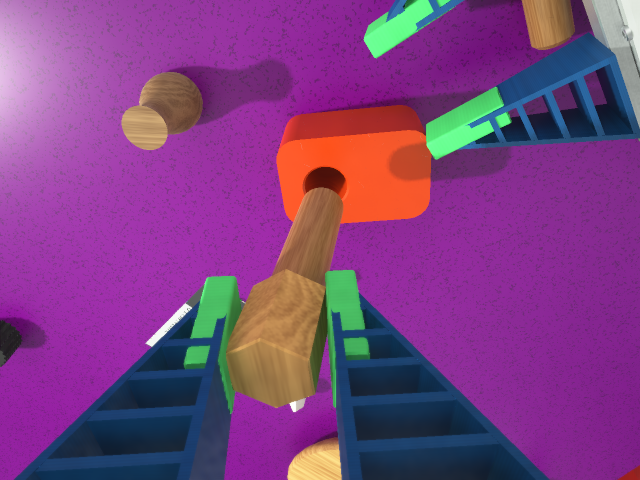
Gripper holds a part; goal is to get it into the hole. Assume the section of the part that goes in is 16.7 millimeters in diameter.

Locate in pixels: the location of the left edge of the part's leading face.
(307, 202)

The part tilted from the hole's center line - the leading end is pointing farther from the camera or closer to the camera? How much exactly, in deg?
0°

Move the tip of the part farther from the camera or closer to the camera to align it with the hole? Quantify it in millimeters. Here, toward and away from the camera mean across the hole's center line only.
6.2 mm farther

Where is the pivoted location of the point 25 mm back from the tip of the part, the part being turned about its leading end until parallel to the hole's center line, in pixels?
(320, 238)

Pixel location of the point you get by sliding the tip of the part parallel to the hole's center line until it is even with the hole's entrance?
(325, 174)

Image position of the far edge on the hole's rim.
(324, 206)

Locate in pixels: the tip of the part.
(323, 204)

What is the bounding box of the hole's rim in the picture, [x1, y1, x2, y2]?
[304, 167, 347, 206]

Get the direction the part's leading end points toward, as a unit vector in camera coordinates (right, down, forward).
[0.15, -0.54, 0.83]

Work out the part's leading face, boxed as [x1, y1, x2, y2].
[307, 190, 339, 218]

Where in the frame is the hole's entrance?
(325, 187)

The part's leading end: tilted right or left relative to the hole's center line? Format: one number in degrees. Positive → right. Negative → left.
7

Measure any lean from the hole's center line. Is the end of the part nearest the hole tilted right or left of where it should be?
right

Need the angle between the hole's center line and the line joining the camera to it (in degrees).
27
